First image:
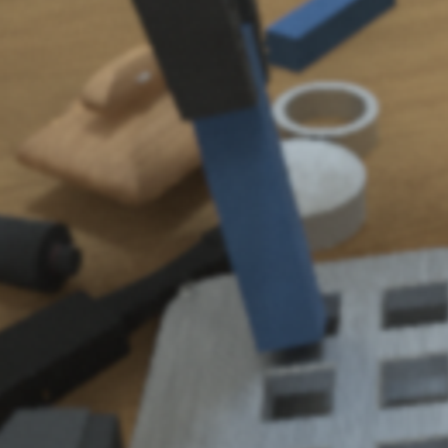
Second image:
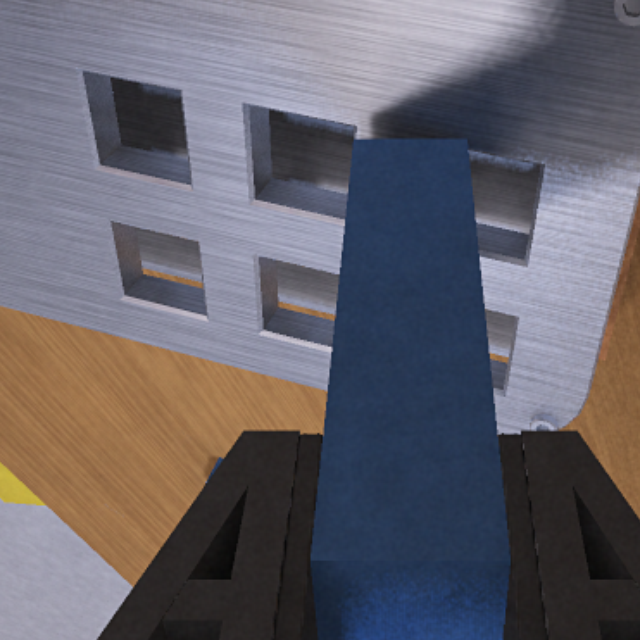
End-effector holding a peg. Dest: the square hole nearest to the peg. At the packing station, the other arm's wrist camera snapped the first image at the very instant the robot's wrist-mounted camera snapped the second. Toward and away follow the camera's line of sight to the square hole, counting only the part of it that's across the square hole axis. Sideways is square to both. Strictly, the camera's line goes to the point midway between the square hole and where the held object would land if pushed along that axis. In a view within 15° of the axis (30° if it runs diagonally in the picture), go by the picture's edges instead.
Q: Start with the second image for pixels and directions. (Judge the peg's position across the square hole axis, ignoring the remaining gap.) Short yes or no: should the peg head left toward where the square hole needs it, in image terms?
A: No

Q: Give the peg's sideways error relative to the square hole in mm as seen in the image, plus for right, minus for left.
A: -8.6 mm

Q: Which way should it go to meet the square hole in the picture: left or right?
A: Right

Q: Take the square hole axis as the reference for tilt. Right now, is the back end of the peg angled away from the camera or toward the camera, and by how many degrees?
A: Toward the camera, 9.0 degrees

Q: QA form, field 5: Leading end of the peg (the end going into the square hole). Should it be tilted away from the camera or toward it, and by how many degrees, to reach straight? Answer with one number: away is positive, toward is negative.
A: -9.0°

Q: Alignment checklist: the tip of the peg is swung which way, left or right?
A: left

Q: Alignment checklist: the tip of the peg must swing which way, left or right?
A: right

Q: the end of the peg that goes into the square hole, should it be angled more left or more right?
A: right

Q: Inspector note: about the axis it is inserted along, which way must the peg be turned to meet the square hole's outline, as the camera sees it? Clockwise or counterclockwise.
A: clockwise

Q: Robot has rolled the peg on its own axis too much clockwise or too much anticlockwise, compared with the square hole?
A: anticlockwise
